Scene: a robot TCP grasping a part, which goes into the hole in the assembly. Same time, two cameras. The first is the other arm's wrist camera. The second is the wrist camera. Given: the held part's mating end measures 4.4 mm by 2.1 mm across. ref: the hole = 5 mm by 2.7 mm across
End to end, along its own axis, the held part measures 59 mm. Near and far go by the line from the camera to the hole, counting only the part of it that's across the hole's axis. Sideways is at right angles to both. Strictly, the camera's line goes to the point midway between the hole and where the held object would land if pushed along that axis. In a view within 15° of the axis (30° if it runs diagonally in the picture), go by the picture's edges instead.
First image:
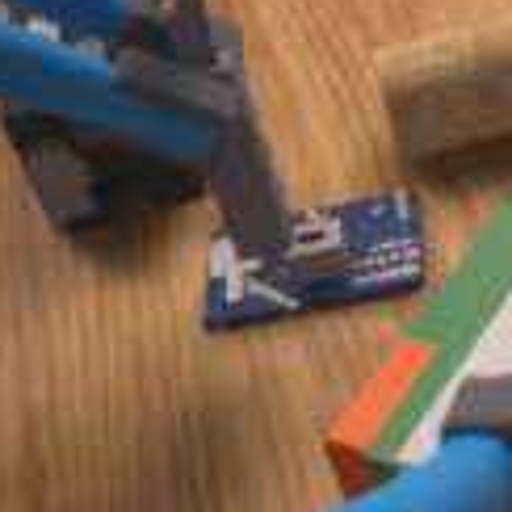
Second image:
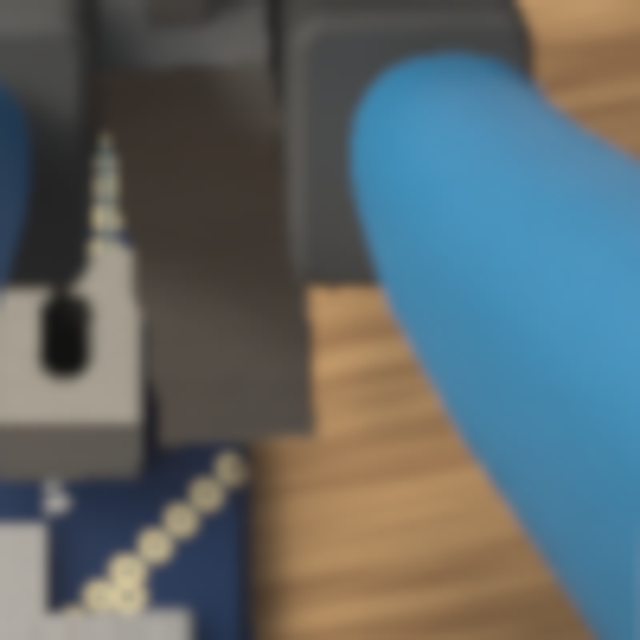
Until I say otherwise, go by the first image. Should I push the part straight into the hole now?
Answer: Not yet. Tilt the part's top 4.3° closer to the camera, pivoting on its bottom. Shift the part 7.0 mm right and 7.9 mm farther from the camera. Then slide it straight in.
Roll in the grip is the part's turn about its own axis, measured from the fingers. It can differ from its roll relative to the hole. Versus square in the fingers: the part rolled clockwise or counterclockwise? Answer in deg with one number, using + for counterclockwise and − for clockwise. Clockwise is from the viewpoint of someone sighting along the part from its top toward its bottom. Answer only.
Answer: 0.0
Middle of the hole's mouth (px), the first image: [310, 237]
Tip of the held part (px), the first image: [275, 269]
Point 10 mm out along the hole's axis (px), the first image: [295, 191]
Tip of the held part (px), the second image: [243, 405]
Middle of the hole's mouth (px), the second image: [65, 334]
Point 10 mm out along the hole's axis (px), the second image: [58, 236]
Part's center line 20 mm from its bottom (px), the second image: [214, 201]
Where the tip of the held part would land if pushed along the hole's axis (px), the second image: [243, 425]
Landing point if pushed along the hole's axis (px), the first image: [279, 279]
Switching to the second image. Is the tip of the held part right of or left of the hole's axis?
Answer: Right
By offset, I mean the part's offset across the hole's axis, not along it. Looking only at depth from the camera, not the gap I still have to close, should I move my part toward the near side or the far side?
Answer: Toward the far side.
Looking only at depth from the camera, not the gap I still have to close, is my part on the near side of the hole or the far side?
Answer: It's on the near side.
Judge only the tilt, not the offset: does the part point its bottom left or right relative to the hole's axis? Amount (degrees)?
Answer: 4.4° right
